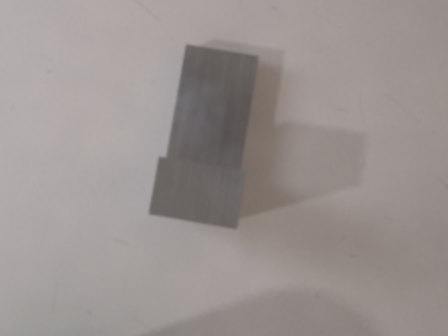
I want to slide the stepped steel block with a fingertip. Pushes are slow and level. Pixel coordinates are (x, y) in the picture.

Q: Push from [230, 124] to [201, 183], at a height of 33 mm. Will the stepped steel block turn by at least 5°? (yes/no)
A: yes
